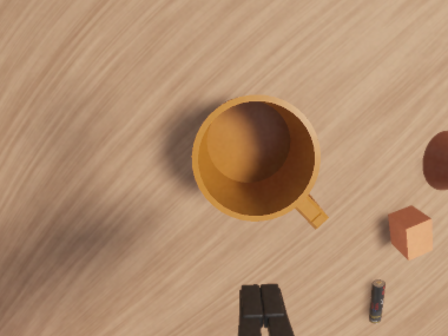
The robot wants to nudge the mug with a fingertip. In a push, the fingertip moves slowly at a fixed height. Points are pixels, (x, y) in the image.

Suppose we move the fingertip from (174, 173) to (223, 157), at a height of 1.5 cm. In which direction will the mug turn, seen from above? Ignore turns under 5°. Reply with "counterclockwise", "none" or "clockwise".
none
